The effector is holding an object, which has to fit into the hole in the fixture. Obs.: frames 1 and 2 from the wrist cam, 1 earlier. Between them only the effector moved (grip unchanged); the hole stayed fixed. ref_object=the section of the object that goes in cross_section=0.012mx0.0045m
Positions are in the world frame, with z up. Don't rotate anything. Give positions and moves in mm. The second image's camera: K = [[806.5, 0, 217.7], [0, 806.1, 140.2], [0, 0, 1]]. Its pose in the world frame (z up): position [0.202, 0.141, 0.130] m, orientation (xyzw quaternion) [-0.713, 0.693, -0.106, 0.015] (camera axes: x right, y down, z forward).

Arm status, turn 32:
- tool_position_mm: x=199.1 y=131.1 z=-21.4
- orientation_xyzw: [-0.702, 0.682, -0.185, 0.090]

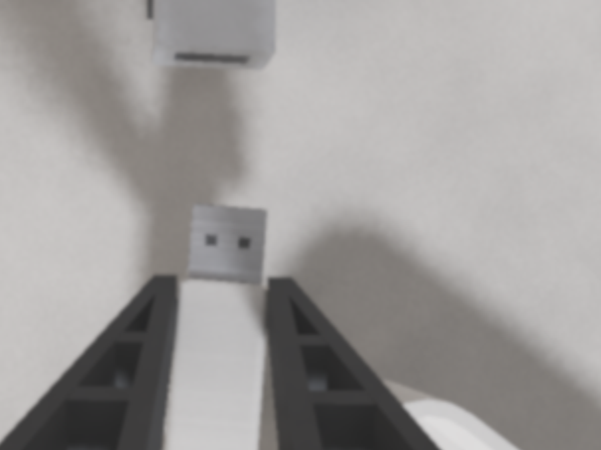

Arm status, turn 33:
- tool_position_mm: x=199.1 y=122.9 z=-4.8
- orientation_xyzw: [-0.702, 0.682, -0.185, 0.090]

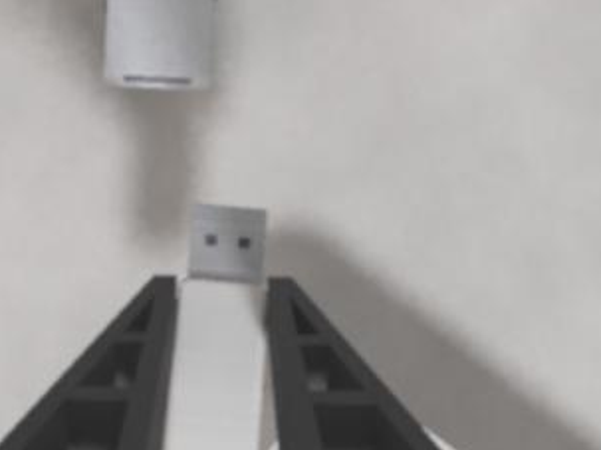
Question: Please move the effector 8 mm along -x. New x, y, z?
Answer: x=191.1 y=122.9 z=-4.8

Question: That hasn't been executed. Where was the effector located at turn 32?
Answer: x=199.1 y=131.1 z=-21.4

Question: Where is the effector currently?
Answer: x=199.1 y=122.9 z=-4.8
